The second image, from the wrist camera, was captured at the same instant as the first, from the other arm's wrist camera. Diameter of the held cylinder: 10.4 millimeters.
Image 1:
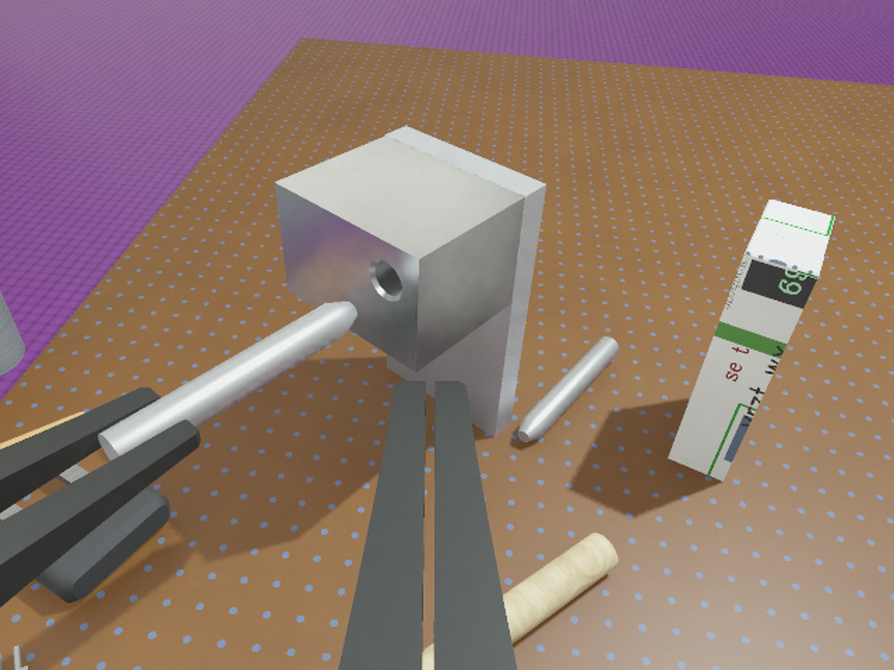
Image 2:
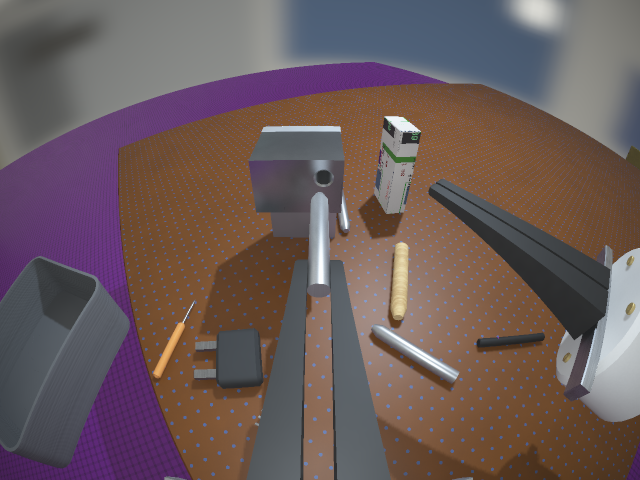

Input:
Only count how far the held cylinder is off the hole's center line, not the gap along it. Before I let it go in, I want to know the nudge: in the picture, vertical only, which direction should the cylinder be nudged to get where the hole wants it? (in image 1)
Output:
Up
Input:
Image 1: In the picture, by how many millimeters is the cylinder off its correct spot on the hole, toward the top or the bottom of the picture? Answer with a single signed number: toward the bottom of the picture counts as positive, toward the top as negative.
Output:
+2 mm
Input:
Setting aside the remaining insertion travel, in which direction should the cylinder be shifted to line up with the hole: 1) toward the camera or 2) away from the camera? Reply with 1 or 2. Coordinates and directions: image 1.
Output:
1
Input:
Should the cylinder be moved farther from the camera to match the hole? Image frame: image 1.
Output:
No
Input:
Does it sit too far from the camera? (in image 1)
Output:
Yes.
